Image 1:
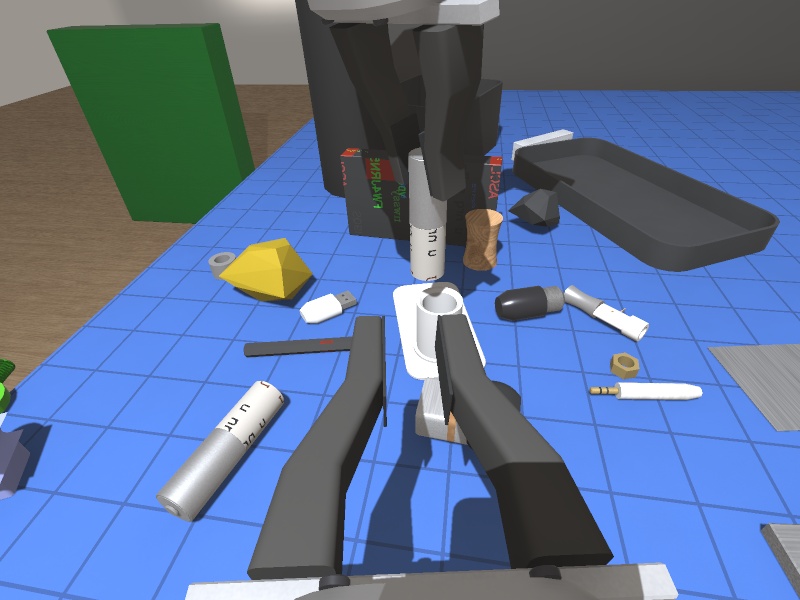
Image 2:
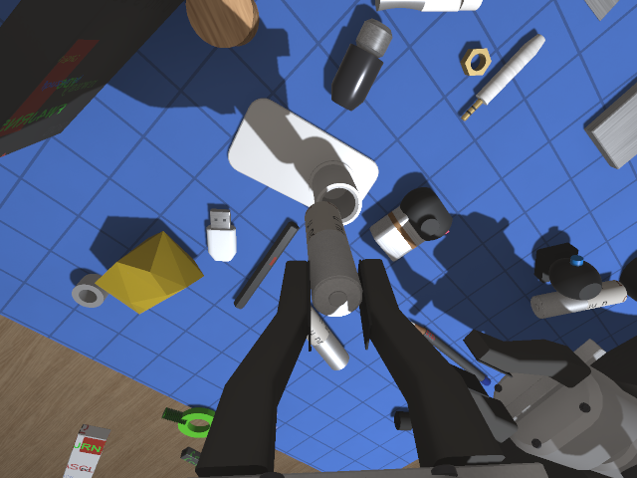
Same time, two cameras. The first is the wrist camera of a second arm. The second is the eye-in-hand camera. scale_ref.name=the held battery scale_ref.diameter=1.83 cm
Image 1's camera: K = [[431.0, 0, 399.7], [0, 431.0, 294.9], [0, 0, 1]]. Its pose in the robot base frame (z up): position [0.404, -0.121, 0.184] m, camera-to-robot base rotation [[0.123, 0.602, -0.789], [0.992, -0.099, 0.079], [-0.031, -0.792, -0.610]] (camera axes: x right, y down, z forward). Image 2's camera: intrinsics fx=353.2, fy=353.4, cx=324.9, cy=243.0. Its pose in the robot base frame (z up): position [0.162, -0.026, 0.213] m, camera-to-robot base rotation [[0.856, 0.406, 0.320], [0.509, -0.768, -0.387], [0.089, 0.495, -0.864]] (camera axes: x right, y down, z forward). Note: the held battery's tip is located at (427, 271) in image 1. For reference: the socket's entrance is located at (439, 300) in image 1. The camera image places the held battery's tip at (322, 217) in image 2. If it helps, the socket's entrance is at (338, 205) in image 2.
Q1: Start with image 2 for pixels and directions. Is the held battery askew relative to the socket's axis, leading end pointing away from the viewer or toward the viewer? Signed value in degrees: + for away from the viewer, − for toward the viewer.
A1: 0
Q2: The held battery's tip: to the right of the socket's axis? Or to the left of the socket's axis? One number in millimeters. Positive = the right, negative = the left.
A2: -9.9
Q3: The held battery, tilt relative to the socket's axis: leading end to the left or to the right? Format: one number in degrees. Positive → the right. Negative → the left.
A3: 0
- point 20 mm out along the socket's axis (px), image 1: (440, 270)
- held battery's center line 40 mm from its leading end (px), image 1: (428, 203)
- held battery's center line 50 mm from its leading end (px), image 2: (333, 273)
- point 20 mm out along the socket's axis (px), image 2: (343, 221)
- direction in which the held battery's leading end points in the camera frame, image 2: [-0.09, -0.49, 0.86]
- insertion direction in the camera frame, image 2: [-0.09, -0.49, 0.86]
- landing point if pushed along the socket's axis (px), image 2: (320, 206)
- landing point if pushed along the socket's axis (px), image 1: (427, 292)
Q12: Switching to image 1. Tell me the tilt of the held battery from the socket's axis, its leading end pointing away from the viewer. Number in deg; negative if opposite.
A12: 0
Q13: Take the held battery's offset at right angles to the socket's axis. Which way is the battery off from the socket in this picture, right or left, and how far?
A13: Left, 6.9 mm
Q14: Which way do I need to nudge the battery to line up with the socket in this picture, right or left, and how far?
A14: Right, 6.9 mm
